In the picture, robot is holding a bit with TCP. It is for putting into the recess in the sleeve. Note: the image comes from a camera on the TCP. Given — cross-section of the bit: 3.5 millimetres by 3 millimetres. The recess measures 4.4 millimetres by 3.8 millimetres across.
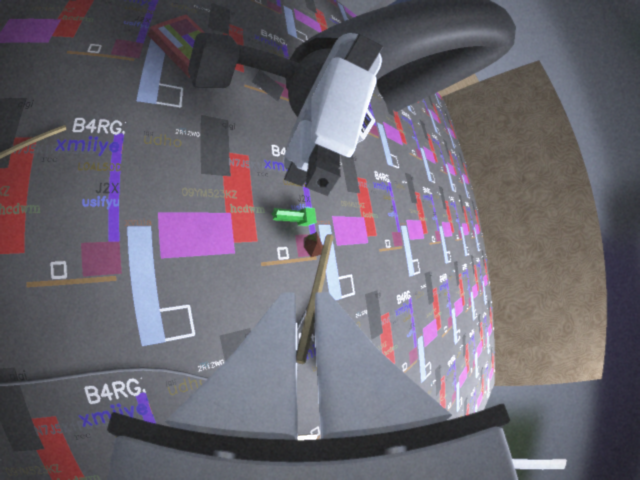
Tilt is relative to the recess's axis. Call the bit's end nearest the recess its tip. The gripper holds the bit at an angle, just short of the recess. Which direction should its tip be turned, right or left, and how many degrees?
Left, 8 degrees
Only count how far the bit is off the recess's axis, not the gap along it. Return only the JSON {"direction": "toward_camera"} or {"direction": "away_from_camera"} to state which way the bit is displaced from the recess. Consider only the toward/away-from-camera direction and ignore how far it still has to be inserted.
{"direction": "away_from_camera"}
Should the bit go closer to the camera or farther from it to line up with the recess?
Closer
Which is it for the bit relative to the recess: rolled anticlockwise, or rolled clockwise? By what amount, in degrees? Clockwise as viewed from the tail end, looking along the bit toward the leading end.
Hard to tell from this view: somewhere between 6° clockwise and 25° anticlockwise. A closer look or another angle would help.
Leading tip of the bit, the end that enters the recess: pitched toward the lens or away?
Away
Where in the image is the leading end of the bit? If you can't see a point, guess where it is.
(329, 236)
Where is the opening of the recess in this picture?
(322, 182)
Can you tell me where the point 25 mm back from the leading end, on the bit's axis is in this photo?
(318, 283)
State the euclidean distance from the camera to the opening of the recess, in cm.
9.9 cm
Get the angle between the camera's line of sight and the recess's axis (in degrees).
37°
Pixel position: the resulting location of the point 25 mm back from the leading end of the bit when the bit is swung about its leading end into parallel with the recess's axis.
(328, 288)
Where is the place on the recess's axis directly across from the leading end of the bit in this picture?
(322, 189)
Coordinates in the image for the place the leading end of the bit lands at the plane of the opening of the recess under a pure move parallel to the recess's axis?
(329, 229)
